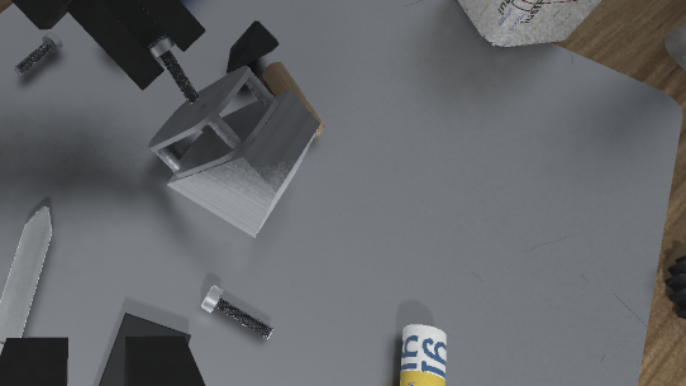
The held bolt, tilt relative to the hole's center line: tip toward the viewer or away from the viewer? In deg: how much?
5 degrees away
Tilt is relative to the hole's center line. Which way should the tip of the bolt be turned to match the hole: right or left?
Right
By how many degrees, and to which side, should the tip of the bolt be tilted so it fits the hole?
10° to the right
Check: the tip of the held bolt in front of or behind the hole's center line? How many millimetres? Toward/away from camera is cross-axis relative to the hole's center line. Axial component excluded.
Can't tell exactly from this view: probably between 3 mm in front and 8 mm behind. A closer look or another angle would help.
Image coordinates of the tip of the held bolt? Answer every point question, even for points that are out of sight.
(194, 100)
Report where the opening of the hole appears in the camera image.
(201, 107)
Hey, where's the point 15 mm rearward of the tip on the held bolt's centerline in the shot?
(173, 67)
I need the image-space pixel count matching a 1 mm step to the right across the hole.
2.7
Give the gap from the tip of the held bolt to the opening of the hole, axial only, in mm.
4
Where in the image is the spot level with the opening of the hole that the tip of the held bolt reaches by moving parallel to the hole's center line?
(201, 107)
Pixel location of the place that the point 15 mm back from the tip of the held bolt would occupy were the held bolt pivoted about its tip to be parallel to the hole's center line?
(167, 71)
